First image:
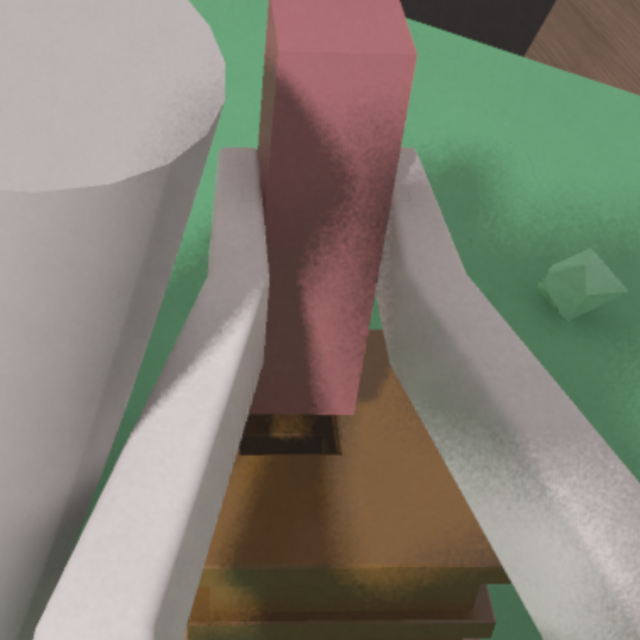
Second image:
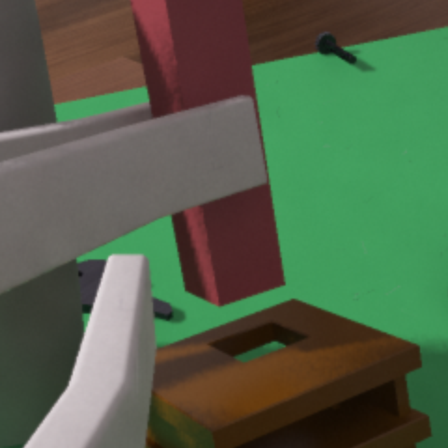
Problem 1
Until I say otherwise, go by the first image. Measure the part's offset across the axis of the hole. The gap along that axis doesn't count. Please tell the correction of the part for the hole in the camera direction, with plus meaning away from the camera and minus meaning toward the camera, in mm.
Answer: +3.3 mm
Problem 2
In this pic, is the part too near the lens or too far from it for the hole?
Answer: Too near
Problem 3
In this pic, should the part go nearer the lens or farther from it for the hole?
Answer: Farther
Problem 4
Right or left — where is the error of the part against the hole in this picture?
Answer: Right
